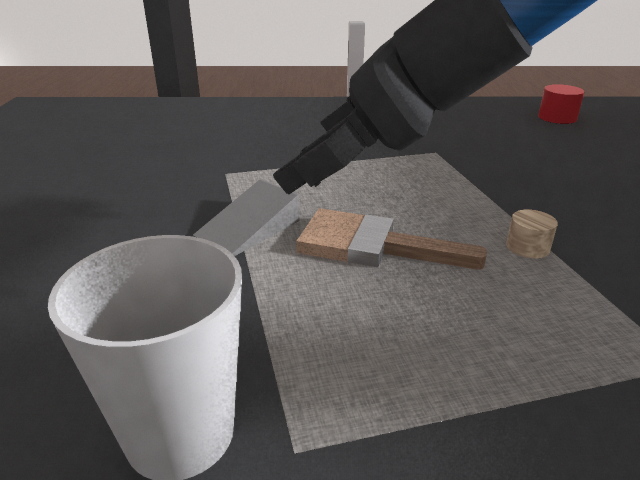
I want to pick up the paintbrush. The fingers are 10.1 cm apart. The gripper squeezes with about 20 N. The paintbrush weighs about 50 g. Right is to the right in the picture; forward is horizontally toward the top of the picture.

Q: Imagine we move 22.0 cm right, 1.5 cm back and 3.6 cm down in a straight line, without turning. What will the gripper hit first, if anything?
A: Nothing
